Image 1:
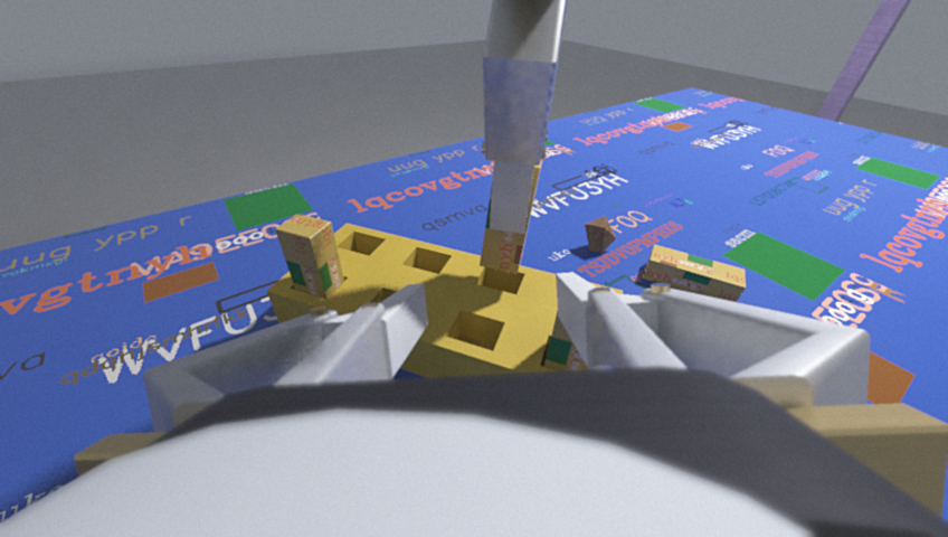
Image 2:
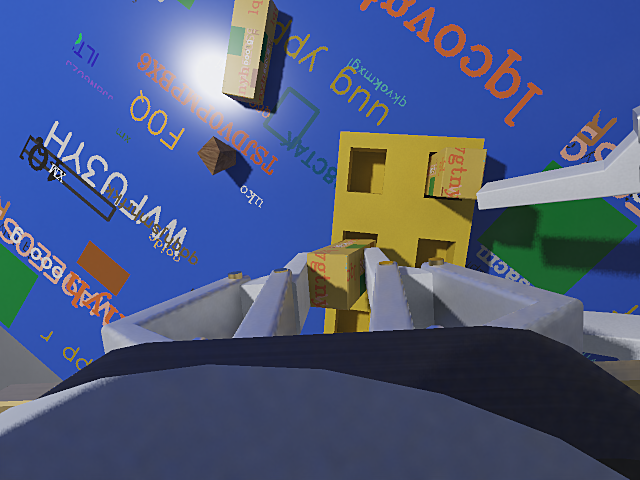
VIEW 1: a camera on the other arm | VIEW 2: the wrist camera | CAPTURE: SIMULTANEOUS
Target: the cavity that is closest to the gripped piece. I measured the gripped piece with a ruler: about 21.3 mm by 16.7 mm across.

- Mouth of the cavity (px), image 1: (500, 278)
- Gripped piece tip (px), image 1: (500, 263)
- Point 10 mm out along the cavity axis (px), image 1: (501, 265)
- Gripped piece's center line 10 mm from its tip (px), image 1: (503, 247)
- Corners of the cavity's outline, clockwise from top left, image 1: (486, 263), (525, 273), (516, 294), (474, 283)
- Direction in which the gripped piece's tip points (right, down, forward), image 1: [-0.12, 0.86, 0.49]
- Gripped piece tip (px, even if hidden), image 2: (361, 258)
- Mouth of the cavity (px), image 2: (358, 253)
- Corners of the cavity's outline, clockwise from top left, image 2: (343, 230), (378, 234), (373, 275), (339, 271)
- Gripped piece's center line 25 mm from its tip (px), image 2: (349, 266)
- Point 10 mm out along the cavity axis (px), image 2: (357, 256)
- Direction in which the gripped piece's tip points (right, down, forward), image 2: [0.34, -0.10, 0.94]
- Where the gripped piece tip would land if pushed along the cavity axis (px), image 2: (362, 254)
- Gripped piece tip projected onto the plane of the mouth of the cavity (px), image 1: (498, 280)
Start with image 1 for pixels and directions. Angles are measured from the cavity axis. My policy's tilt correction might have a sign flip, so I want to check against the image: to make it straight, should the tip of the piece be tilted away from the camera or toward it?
The tip should be tilted away from the camera.
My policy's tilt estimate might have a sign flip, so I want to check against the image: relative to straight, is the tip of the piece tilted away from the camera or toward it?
The tip is tilted toward the camera.
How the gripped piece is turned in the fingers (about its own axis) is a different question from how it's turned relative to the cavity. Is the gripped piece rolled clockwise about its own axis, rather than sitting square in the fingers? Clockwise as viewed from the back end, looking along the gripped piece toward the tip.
Yes
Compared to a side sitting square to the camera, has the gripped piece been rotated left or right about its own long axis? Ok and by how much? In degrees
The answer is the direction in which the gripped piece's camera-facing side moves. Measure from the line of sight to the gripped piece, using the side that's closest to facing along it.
5° left
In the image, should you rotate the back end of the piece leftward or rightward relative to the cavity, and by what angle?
Leftward, 4°
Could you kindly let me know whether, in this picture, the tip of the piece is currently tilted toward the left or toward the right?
The tip is tilted toward the left.
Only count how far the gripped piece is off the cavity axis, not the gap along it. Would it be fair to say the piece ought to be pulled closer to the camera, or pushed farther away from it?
pushed
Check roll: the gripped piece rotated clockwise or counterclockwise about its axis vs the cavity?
Counterclockwise
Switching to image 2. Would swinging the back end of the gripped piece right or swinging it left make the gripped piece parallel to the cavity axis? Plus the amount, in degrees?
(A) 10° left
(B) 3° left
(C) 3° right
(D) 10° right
D
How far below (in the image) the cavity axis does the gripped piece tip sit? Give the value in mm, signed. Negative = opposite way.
+0.6
